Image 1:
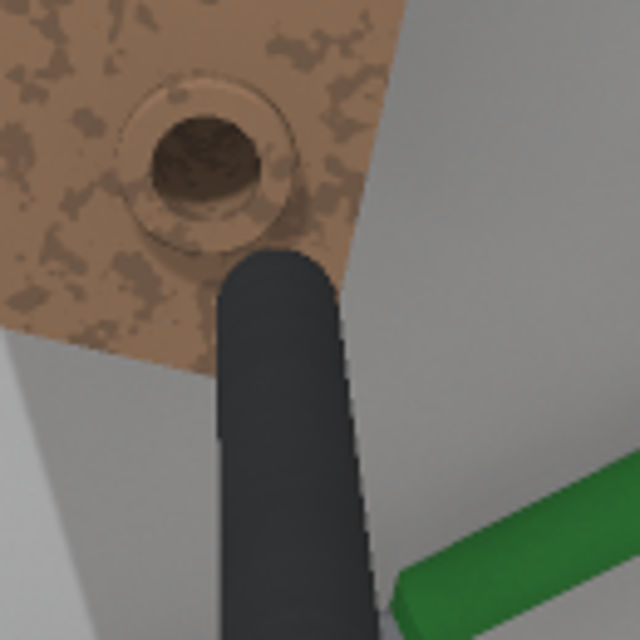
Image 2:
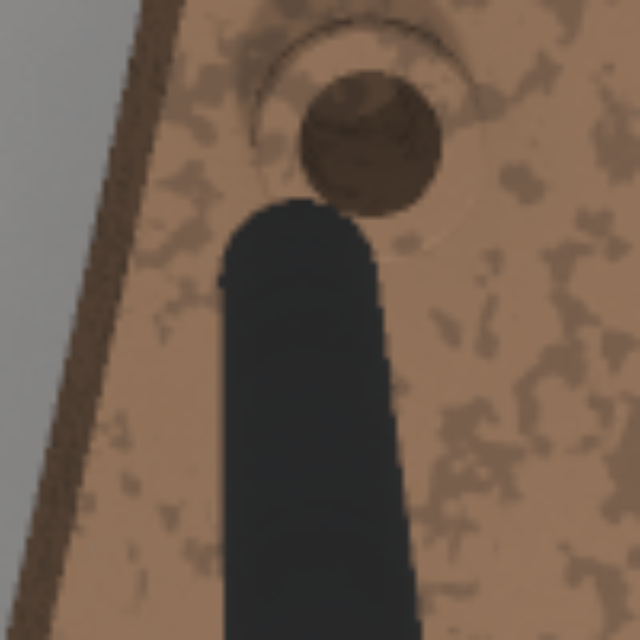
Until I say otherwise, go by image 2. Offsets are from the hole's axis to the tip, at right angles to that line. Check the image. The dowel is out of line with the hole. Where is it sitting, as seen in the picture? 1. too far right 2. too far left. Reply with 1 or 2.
2
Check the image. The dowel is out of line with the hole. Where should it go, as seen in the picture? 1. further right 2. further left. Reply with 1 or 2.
1
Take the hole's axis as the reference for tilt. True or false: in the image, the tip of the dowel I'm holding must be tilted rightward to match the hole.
False
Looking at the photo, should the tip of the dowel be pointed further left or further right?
It should be pointed further left.
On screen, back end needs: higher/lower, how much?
Higher, 4°
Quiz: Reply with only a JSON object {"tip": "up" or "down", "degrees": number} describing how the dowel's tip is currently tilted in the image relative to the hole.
{"tip": "up", "degrees": 4}
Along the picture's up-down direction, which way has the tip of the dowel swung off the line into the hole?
Upward
